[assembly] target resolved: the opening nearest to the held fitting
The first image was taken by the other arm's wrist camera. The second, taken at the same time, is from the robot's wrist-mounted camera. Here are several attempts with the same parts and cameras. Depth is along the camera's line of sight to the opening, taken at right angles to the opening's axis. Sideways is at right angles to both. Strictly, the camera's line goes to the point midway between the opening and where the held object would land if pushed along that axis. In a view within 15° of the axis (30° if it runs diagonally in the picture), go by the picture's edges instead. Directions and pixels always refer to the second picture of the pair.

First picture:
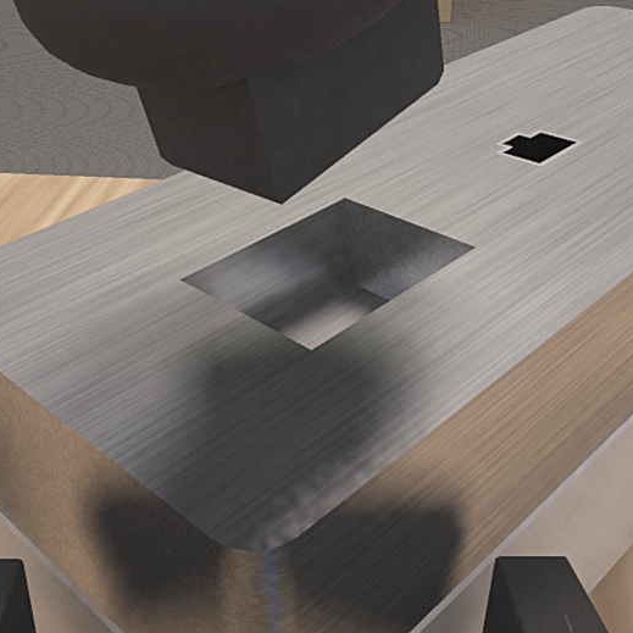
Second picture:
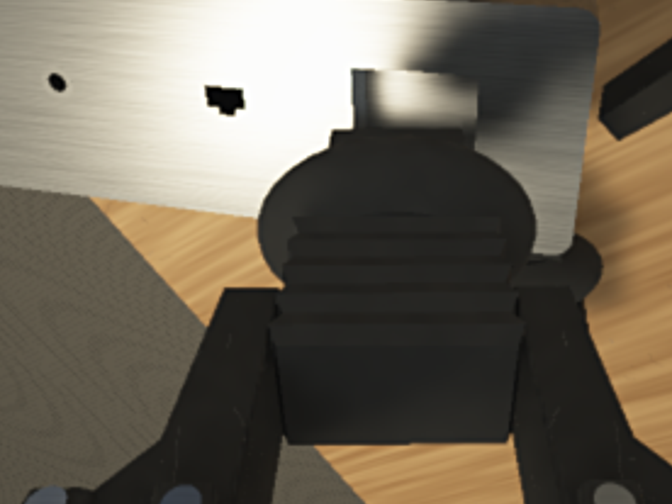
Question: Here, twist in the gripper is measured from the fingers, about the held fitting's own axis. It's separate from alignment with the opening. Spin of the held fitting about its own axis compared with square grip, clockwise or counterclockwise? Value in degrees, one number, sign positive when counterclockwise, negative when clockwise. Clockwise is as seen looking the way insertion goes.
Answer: 0
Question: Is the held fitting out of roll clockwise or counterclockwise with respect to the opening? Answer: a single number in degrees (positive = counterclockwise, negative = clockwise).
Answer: 0
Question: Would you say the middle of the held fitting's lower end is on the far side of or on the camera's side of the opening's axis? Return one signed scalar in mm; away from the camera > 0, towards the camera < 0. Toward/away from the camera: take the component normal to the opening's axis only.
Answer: 4.8
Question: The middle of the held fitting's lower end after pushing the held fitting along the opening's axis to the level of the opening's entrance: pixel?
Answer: [411, 131]

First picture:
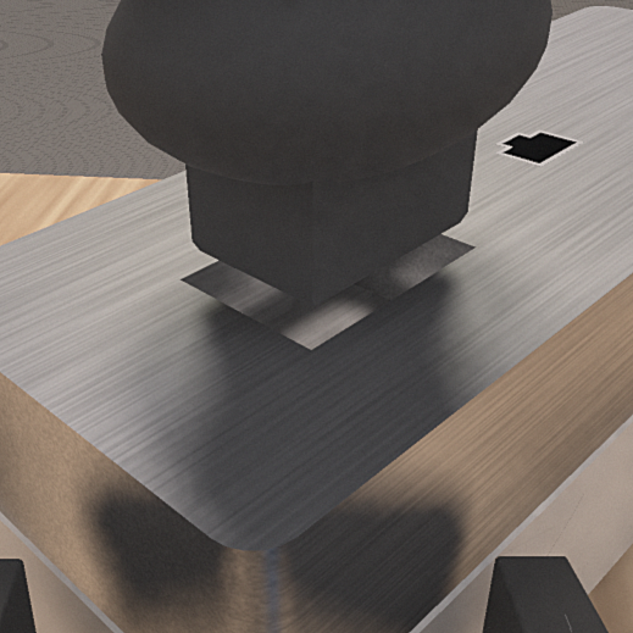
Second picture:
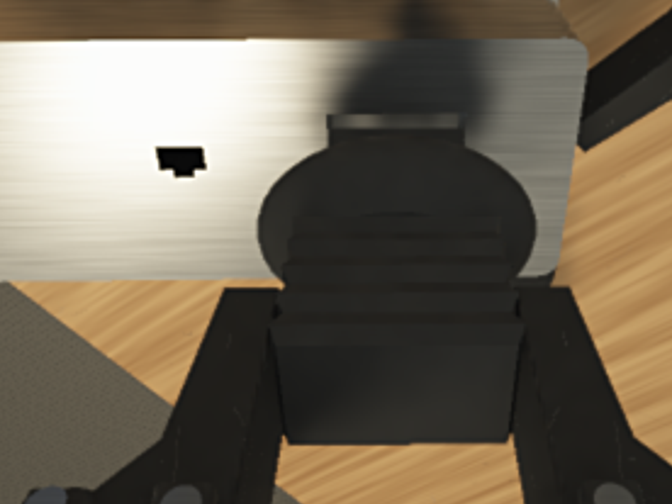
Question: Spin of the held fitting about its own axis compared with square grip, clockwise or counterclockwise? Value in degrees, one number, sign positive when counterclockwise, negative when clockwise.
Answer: 0
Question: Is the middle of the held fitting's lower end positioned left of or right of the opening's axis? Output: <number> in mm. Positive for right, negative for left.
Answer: 0.0
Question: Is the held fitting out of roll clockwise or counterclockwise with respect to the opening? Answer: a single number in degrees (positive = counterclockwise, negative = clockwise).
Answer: 0
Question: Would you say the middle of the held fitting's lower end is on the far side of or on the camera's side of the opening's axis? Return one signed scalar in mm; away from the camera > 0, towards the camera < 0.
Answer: -0.3
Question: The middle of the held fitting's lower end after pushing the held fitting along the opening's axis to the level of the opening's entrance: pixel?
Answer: [396, 155]

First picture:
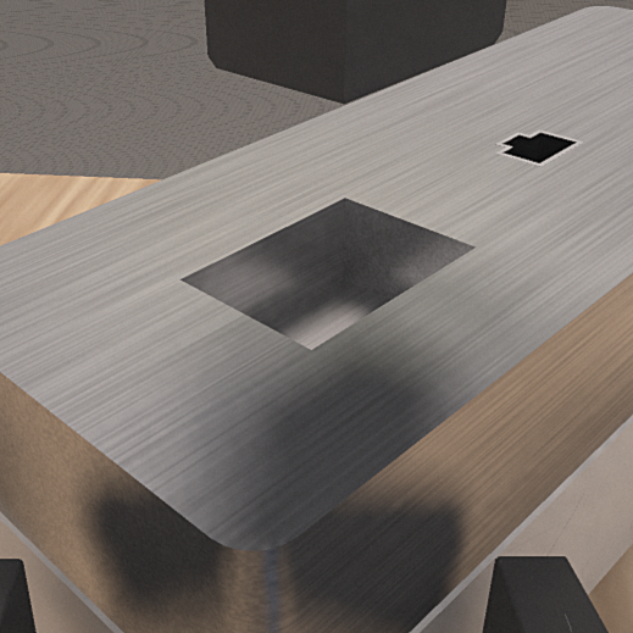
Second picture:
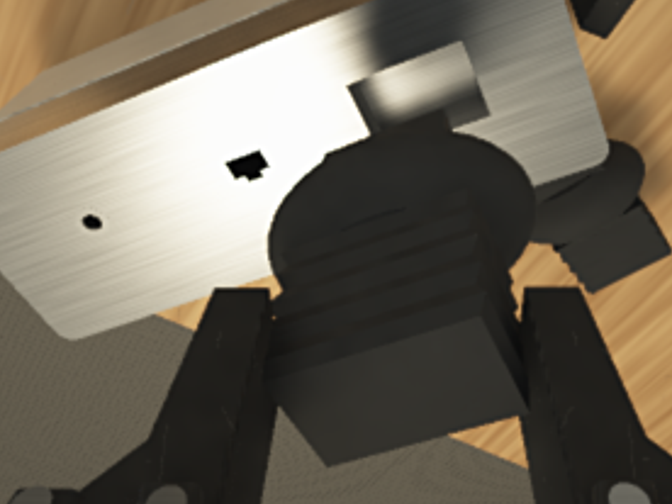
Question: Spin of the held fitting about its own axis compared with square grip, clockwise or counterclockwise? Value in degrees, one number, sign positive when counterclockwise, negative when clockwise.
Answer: 23
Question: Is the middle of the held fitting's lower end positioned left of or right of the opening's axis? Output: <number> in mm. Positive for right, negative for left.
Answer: -5.5
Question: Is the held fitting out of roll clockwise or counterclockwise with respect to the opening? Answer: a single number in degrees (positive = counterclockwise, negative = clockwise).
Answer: 1
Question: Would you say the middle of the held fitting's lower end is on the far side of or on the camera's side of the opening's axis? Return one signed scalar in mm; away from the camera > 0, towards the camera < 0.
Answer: 3.6
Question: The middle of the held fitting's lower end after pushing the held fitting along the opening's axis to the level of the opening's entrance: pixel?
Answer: [399, 113]

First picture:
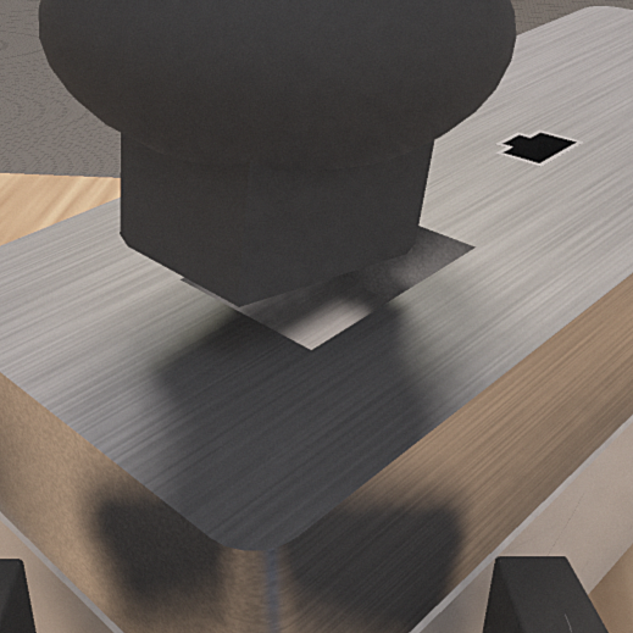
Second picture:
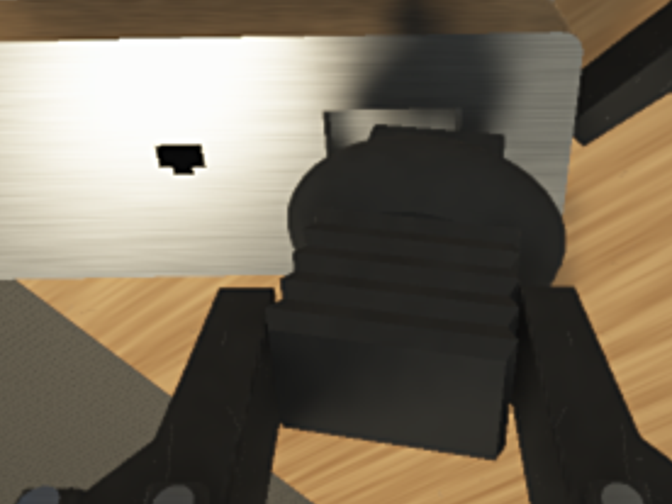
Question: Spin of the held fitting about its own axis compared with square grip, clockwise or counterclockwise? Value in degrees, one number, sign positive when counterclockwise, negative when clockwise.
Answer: 0
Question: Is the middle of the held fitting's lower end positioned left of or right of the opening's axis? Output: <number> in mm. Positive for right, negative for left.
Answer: 10.9
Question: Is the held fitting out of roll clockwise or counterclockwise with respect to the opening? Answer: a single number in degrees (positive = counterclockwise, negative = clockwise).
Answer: -1
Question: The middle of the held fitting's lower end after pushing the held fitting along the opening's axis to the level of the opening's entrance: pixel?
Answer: [436, 152]

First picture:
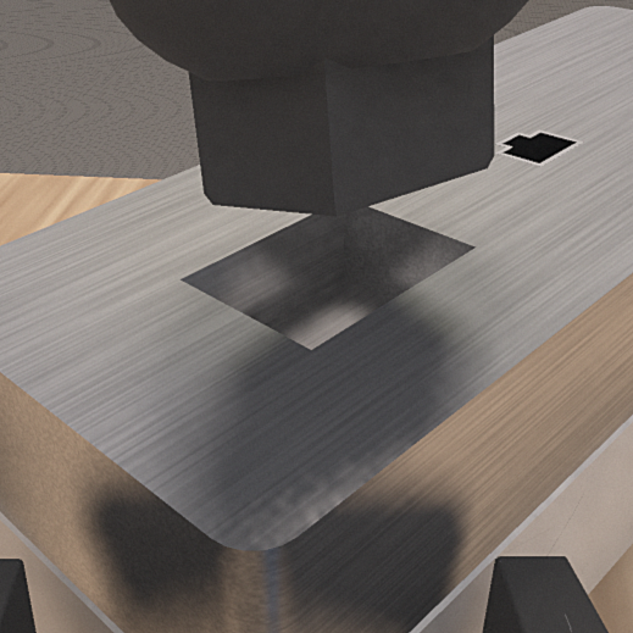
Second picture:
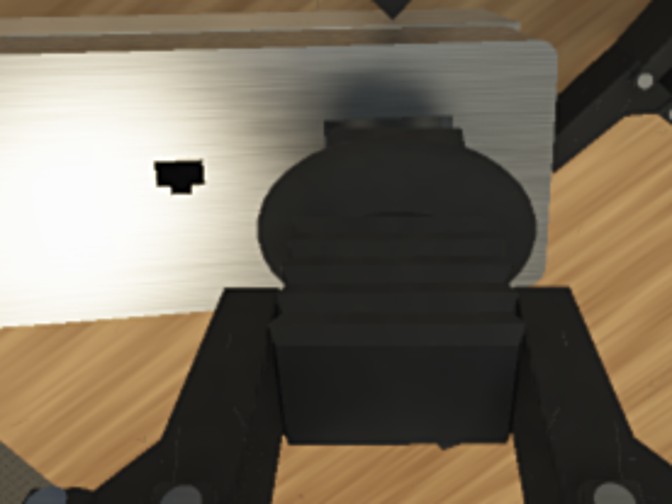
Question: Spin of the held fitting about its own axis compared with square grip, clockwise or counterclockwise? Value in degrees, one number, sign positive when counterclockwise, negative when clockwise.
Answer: 0
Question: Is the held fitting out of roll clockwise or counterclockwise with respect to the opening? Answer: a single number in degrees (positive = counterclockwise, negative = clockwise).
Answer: 1
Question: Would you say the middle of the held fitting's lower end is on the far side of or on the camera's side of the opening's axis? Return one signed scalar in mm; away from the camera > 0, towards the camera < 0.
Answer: -3.3
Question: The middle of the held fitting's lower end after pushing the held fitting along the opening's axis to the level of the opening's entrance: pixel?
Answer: [389, 149]
